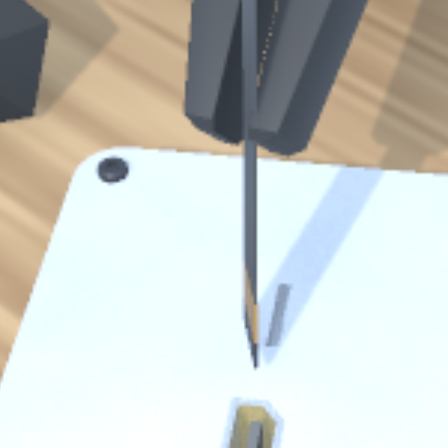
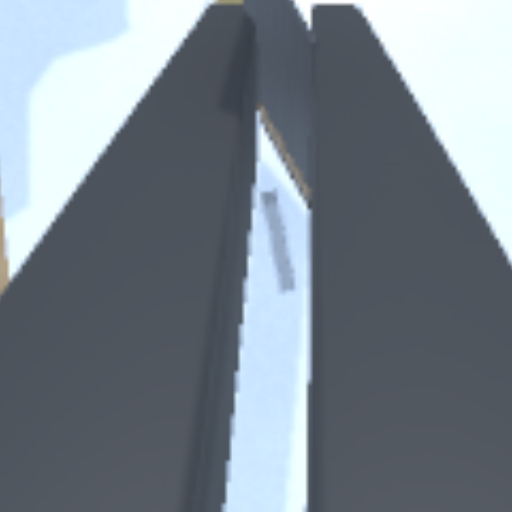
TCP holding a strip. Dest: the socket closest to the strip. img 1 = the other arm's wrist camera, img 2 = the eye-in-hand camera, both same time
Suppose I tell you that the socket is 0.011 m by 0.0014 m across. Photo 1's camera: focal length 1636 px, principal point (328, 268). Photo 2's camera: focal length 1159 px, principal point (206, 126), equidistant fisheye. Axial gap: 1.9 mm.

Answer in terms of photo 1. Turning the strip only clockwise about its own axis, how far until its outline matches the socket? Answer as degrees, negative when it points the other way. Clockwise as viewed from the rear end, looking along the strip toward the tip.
17
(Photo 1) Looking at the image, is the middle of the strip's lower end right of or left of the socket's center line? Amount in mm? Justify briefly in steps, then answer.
Tip at (250, 342), socket at (277, 313)
Gap along the axis ≈ 1.9 mm
Pushed straight in, it lands at (251, 352)
Its miss has a component of 28.6 px left
Scale that way ≈ 7.74 px/mm
Offset = 28.6 / 7.74 = 3.7 mm
Final answer: Left, 3.7 mm
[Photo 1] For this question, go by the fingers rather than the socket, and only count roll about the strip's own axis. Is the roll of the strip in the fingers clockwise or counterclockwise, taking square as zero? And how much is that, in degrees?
Counterclockwise, 29 degrees
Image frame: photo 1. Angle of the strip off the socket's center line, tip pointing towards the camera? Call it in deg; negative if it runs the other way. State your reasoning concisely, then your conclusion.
Tip at (250, 342)
30 mm back along its center line: (249, 142)
If it were straight, that would be at (240, 170)
The difference has a component of 30.9 px away from the camera
At about 5.9 px/mm, that's 30.9 / 5.9 = 5.2 mm
Its rear end leans asin(5.2 / 30) = 10° that way, so its tip points towards the camera
Final answer: 10
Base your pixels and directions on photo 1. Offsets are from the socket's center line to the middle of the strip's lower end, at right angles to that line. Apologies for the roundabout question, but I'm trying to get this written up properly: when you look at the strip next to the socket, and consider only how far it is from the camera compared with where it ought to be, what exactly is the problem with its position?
It's too close to the camera
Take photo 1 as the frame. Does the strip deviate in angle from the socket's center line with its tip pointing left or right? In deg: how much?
Left, 2 degrees
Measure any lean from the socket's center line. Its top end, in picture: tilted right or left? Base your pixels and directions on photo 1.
right
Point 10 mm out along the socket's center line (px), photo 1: (275, 260)
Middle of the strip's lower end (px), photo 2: (286, 165)
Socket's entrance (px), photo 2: (278, 239)
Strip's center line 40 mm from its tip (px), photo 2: (278, 51)
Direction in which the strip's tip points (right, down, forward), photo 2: [0.08, 0.23, 0.97]
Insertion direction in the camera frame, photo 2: [0.11, 0.40, 0.91]
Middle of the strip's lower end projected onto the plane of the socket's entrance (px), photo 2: (287, 171)
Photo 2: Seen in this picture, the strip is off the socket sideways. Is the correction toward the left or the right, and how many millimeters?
Toward the left, 1.9 mm
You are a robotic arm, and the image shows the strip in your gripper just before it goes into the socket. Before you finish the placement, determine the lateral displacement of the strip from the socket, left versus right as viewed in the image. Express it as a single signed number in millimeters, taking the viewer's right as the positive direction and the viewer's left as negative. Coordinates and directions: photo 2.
+1.9 mm
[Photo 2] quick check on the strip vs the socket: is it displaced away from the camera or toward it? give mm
away from the camera, 7.3 mm
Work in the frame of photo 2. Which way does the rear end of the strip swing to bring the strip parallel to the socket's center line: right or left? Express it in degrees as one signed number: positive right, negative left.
0
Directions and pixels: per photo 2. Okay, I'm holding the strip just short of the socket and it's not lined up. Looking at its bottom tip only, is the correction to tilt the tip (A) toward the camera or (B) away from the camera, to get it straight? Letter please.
A
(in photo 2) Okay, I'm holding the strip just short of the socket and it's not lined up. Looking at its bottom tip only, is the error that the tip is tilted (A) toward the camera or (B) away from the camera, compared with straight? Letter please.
B
